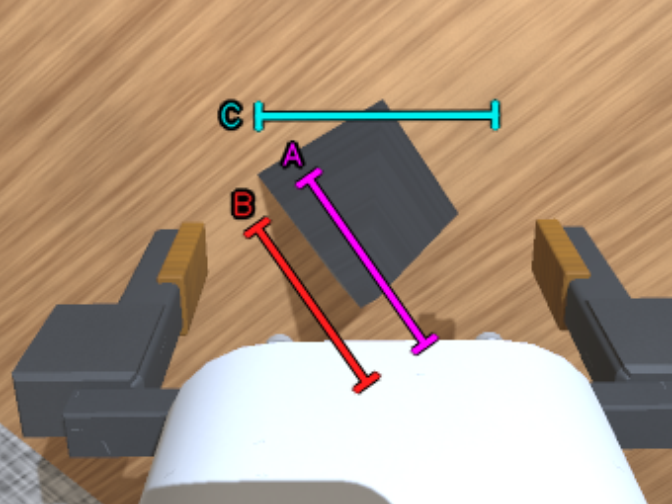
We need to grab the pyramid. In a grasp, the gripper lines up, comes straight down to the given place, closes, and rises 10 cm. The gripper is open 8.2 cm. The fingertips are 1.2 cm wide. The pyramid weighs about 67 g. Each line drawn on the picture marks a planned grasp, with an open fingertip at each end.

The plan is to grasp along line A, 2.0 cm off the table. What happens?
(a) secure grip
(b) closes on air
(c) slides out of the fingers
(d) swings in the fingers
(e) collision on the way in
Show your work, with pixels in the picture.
Open fingertips: (308, 178) and (424, 344)
Way in: clear.
The fingers overlap it by 4.2 cm from their tips.
Width at the pads: 3.9 cm
Once gripped, the pads press on it about 20° from head-on.
Weight: about 67 g
Center of mass: (360, 217), 0.6 cm horizontally from the middle of where it's gripped
The pads can hold that.
Answer: a
